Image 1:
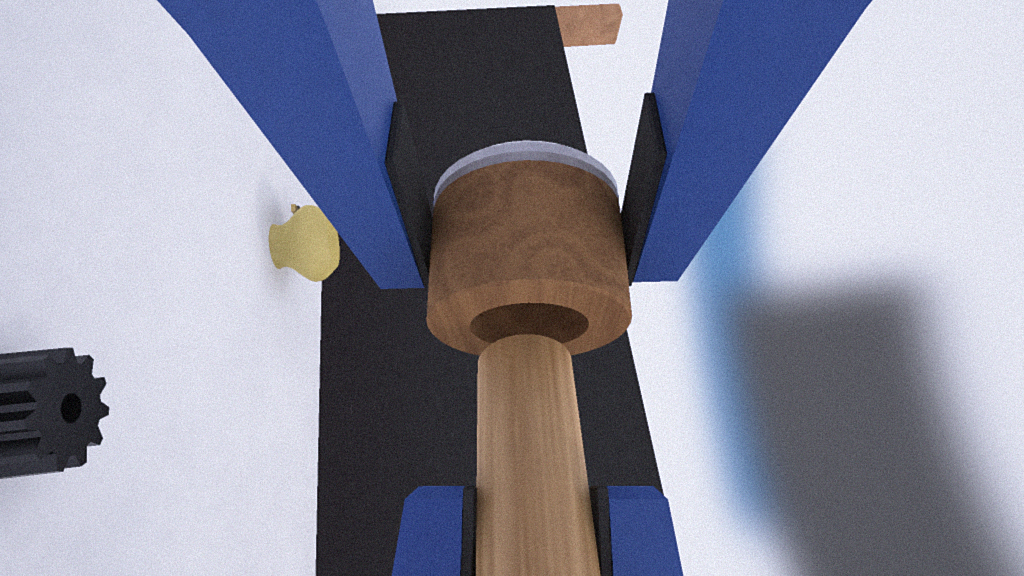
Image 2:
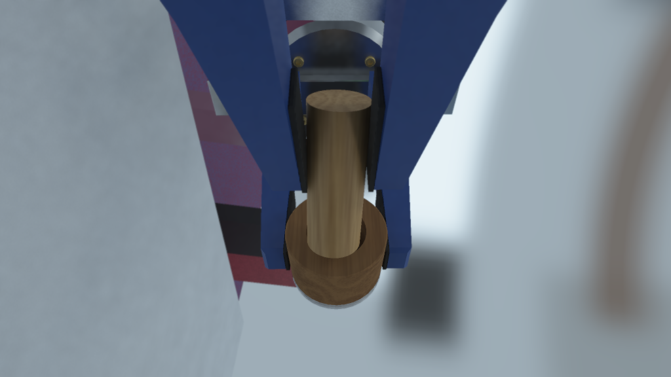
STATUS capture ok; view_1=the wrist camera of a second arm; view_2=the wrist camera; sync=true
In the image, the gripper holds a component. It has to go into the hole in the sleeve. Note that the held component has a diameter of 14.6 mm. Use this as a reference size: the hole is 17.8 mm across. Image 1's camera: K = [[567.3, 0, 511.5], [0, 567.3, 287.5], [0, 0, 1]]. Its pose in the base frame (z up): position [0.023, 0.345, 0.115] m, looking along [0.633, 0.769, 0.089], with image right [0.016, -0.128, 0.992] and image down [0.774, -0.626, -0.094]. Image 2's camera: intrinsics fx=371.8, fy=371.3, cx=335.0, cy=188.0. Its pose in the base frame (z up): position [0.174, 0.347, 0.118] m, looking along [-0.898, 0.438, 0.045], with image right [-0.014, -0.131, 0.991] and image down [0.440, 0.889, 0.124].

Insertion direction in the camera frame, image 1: [-0.01, -0.90, 0.44]
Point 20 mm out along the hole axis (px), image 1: (532, 466)
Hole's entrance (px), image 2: (336, 230)
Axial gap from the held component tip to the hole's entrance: 3.9 mm
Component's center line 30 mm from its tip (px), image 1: (537, 568)
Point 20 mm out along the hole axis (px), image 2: (336, 187)
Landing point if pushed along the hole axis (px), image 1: (524, 341)
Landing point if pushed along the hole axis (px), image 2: (333, 247)

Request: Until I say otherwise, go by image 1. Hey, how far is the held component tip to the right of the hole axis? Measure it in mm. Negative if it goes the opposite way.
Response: -0.8

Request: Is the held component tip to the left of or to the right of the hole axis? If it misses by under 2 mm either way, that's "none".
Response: none

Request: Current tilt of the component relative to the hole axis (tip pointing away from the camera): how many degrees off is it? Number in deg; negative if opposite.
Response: 18

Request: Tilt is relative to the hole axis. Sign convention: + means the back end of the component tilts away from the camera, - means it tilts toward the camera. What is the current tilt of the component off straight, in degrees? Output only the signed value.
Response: -18
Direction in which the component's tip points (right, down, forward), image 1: [-0.03, -0.71, 0.70]
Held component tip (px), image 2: (333, 240)
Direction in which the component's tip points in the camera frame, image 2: [-0.03, 0.84, 0.54]
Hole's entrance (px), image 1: (529, 327)

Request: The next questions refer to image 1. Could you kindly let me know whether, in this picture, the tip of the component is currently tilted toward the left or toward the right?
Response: The tip is tilted toward the left.

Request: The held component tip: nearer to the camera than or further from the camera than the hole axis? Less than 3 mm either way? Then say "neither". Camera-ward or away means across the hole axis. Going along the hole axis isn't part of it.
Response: Further
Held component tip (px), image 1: (524, 364)

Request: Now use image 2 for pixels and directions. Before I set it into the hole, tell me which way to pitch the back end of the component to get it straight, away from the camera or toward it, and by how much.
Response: Toward the camera by 18°

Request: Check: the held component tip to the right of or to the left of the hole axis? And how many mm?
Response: Left, 0.8 mm

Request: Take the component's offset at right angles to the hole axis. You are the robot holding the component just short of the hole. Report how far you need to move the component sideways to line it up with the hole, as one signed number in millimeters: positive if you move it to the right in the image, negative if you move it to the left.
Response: +0.8 mm

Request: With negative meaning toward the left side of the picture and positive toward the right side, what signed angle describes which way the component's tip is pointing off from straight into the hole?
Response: -2°
